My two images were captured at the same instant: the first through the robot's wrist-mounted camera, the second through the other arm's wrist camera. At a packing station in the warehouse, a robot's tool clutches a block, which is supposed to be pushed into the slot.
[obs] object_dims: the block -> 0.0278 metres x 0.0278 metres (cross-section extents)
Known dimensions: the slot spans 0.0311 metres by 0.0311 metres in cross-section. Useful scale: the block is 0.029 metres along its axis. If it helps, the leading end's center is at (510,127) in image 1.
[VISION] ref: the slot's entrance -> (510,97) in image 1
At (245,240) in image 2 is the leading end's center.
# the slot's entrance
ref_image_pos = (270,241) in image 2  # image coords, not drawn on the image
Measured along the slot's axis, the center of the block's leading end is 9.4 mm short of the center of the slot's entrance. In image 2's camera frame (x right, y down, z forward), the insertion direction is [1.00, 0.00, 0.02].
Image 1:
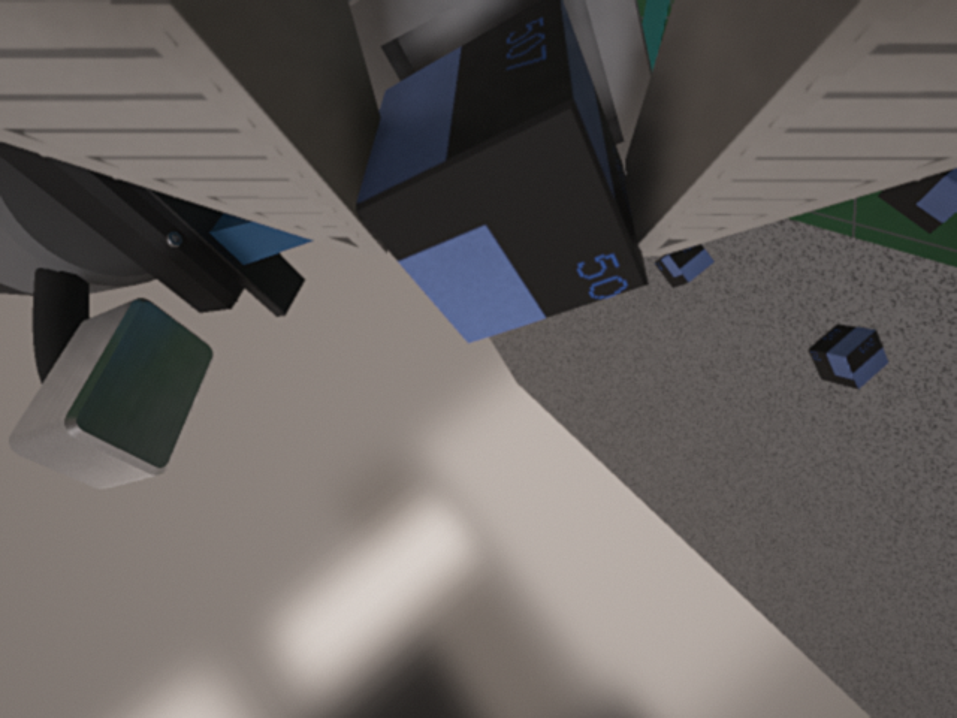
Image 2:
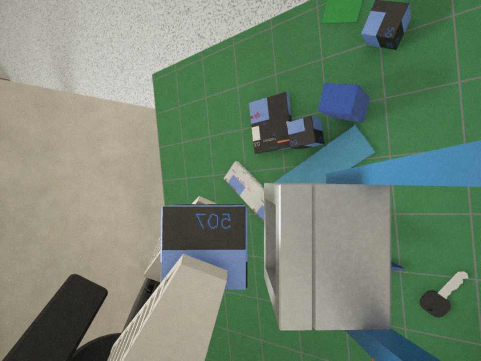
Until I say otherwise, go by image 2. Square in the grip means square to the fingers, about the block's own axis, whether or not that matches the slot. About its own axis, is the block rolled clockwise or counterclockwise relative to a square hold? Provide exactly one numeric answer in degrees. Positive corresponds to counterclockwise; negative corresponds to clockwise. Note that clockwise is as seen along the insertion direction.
27

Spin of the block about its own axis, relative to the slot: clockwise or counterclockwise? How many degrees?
Counterclockwise, 3°

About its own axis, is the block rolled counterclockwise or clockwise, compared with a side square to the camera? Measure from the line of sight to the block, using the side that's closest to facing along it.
Clockwise
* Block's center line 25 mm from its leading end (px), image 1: (509,228)
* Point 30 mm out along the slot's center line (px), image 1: (509,206)
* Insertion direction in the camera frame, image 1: [0.03, -0.80, 0.60]
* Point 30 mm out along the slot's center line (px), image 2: (193,241)
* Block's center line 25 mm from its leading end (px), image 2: (181,241)
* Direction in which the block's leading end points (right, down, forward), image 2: [1.00, 0.00, 0.02]
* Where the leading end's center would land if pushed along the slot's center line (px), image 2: (270,240)
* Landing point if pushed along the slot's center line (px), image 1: (510,97)
